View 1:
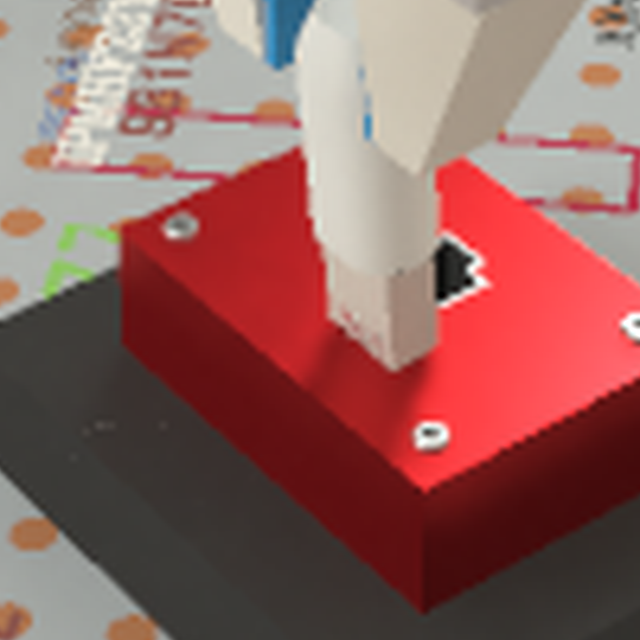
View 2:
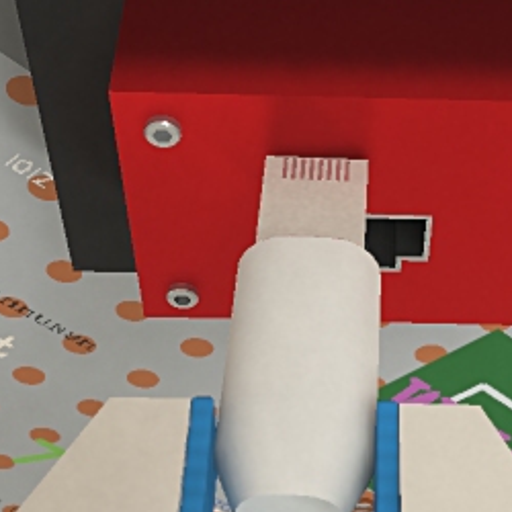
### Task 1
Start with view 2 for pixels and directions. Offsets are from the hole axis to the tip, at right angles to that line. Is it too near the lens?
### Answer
Yes
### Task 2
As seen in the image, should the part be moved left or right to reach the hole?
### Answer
Right
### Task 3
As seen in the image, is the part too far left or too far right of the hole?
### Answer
Too far left
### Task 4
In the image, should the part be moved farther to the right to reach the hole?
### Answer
Yes
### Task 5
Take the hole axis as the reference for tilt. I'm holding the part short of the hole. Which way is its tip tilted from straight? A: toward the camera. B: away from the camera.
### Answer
B
